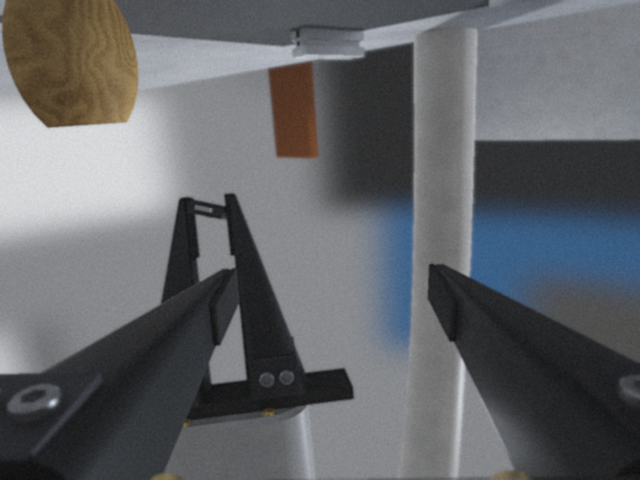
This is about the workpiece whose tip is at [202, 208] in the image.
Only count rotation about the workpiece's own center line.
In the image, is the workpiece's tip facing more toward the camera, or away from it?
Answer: toward
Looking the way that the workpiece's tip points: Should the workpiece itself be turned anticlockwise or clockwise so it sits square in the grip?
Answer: clockwise
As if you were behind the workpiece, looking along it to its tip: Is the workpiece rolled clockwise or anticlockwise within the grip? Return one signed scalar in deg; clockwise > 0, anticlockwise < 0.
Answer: -17
